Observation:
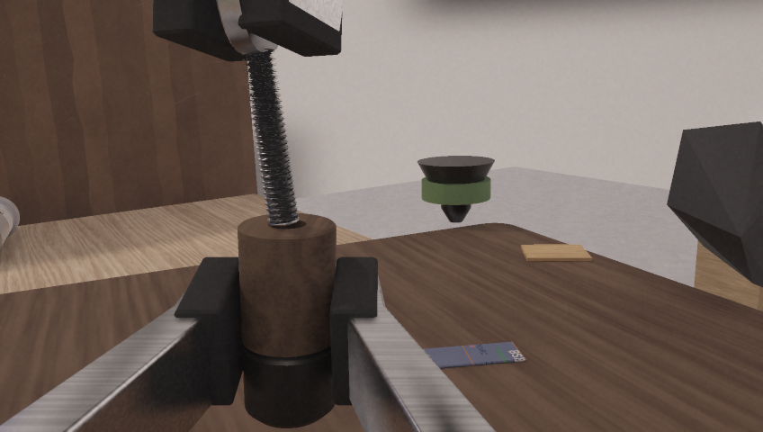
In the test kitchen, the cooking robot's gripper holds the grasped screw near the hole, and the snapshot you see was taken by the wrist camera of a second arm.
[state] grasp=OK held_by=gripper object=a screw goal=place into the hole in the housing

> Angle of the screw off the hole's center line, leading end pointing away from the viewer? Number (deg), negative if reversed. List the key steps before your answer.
If it were straight, the screw would be seen about 76° from end-on
It's seen about 75° from end-on
Its back end leans 76 - 75 = 1° toward the viewer, so its leading end points away from the viewer
=> 1

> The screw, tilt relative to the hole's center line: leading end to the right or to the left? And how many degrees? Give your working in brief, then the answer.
Leading end at (283, 222)
30 mm back along its center line: (259, 57)
If it were straight, that would be at (280, 56)
The difference has a component of 21.3 px to the left
At about 5.81 px/mm, that's 21.3 / 5.81 = 3.7 mm
Its back end leans asin(3.7 / 30) = 7° that way, so its leading end points to the right
=> 7° right

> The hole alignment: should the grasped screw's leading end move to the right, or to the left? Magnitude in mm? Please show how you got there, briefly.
Leading end at (283, 222), hole at (287, 224)
Gap along the axis ≈ 0.7 mm
Pushed straight in, it lands at (284, 226)
Its miss has a component of 3.3 px to the left
Scale that way ≈ 5.37 px/mm
Offset = 3.3 / 5.37 = 0.6 mm
=> 0.6 mm right

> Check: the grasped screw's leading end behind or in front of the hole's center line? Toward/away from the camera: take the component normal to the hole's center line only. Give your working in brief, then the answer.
Leading end at (283, 222), hole at (287, 224)
Gap along the axis ≈ 0.7 mm
Pushed straight in, it lands at (284, 226)
Its miss has a component of 2.0 px toward the viewer
Scale that way ≈ 1.34 px/mm
Offset = 2.0 / 1.34 = 1.5 mm
=> in front

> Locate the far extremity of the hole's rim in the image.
(287, 219)

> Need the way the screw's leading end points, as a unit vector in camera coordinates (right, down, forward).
[0.10, 0.96, 0.27]
